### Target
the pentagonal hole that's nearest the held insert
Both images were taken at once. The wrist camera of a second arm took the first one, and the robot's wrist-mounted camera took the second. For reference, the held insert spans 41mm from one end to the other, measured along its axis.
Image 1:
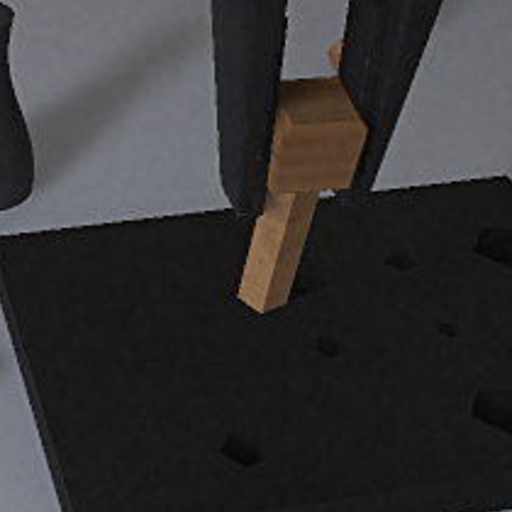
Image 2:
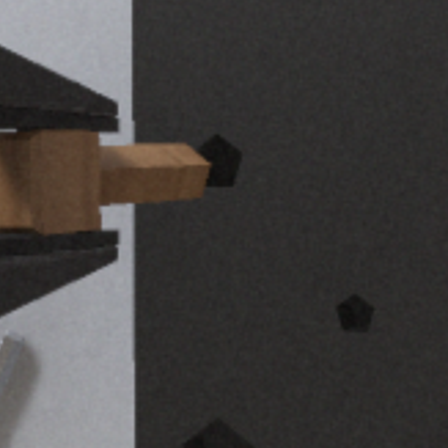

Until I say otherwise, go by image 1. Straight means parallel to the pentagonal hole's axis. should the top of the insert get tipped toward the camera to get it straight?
no
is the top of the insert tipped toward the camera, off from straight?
yes
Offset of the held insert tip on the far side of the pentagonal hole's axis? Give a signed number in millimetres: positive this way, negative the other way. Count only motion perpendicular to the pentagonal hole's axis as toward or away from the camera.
7
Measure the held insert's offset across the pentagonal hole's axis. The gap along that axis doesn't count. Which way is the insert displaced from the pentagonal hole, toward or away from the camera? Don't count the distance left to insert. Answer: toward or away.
away
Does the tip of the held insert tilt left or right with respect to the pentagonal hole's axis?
left
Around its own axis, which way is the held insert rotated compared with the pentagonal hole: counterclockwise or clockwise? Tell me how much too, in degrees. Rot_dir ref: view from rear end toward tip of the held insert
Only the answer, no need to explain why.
0°
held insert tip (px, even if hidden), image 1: (261, 296)
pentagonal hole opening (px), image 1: (246, 448)
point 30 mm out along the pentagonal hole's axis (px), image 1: (264, 316)
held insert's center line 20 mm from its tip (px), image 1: (285, 208)
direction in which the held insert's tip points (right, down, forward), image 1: [-0.06, 0.61, 0.79]
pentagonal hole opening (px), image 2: (216, 162)
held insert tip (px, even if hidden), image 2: (188, 173)
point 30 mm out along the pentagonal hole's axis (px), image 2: (140, 160)
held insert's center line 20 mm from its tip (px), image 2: (105, 177)
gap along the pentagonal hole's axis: 29 mm
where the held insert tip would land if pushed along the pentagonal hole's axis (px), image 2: (255, 174)
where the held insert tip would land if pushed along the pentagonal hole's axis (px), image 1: (244, 420)
